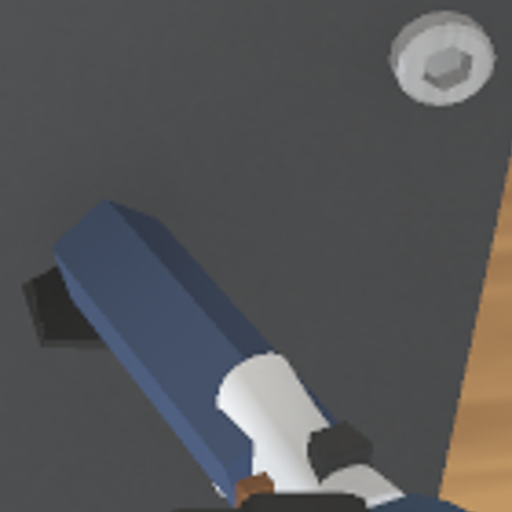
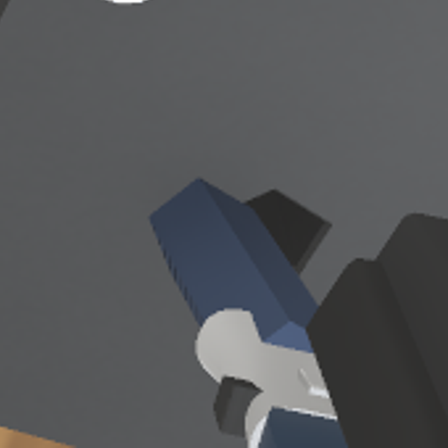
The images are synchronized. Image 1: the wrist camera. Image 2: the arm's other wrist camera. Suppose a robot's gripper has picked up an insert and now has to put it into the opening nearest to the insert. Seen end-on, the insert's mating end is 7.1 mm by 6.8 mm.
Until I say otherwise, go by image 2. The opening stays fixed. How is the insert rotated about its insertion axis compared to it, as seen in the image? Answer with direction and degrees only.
counterclockwise 4 degrees

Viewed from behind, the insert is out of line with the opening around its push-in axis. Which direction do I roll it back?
Clockwise

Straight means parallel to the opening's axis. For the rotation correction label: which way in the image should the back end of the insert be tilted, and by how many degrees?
Left, 10°

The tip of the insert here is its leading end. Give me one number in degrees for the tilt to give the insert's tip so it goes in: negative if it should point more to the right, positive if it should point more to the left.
-10°

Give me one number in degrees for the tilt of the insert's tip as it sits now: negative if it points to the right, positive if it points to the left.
+10°

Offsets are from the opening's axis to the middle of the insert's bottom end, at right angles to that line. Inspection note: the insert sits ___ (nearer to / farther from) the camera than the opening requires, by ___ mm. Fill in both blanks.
Nearer to, 3.1 mm

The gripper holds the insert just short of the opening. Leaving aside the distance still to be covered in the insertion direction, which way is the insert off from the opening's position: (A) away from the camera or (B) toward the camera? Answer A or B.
B

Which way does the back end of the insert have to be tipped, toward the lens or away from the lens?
Away from the lens

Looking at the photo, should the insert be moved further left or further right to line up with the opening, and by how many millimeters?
Further right, 4.3 mm
